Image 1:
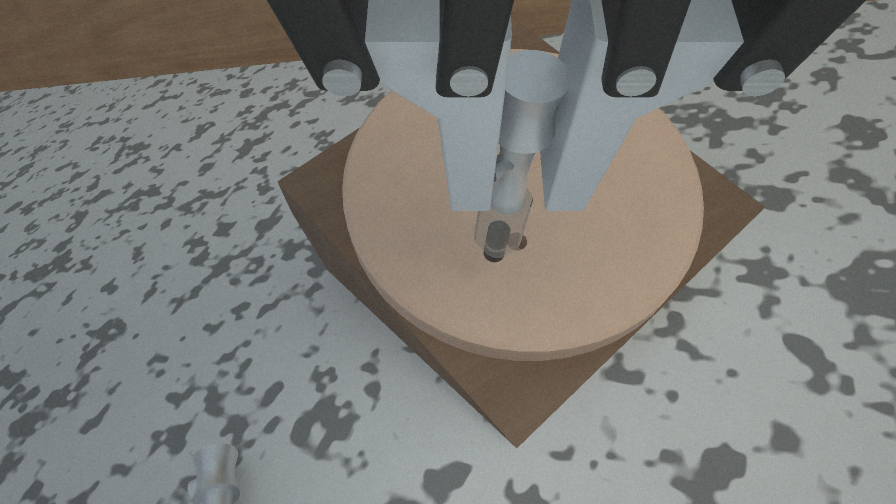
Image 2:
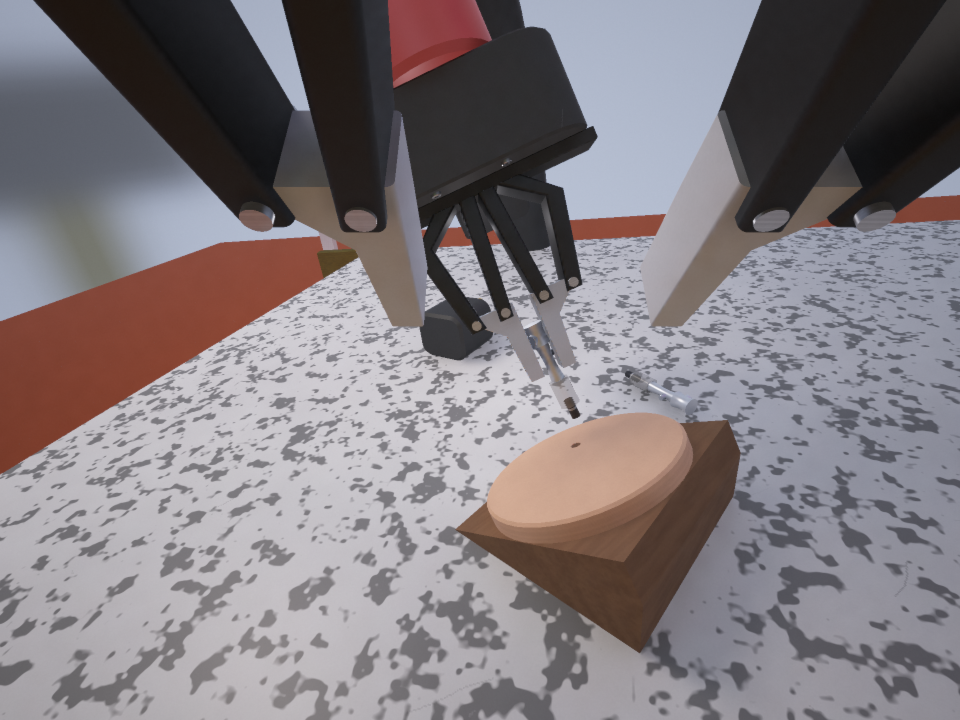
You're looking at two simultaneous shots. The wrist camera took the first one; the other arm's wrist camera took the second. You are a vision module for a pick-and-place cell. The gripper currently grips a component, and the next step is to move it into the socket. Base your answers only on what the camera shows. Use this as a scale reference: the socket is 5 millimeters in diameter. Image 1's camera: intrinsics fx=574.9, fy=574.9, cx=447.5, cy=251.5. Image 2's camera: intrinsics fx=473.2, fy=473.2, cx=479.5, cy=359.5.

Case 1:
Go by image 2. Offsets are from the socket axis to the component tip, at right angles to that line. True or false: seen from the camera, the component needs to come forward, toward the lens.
True

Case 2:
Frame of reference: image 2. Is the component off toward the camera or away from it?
away

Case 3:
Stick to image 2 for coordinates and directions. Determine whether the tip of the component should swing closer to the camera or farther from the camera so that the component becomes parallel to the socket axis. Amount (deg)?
Closer, 2°

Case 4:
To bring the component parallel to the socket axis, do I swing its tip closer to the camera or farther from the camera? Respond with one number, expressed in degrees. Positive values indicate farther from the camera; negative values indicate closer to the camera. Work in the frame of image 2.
-2

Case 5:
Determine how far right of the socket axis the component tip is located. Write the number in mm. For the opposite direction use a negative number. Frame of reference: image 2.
6

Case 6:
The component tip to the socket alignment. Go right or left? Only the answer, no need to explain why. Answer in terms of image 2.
Left

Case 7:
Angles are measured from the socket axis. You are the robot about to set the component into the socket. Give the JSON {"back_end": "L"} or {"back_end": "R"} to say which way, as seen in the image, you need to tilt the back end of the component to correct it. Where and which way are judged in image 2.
{"back_end": "R"}
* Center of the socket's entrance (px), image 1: (516, 241)
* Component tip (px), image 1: (493, 253)
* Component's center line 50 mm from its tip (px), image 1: (530, 91)
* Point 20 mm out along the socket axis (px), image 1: (526, 197)
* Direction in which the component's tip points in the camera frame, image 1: [-0.04, 0.48, 0.87]
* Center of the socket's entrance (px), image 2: (575, 445)
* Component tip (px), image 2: (576, 416)
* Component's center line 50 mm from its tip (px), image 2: (534, 330)
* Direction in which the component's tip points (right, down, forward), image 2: [0.45, 0.88, 0.16]
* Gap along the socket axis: 10 mm
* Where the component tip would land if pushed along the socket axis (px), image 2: (584, 434)
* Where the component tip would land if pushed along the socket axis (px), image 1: (490, 273)

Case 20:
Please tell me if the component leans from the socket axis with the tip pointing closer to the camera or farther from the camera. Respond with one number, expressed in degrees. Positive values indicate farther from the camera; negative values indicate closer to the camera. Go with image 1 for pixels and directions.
-2

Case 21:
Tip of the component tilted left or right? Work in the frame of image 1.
Left

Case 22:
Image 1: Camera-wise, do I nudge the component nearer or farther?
farther

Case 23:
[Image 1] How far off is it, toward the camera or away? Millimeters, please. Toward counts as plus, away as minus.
+10 mm
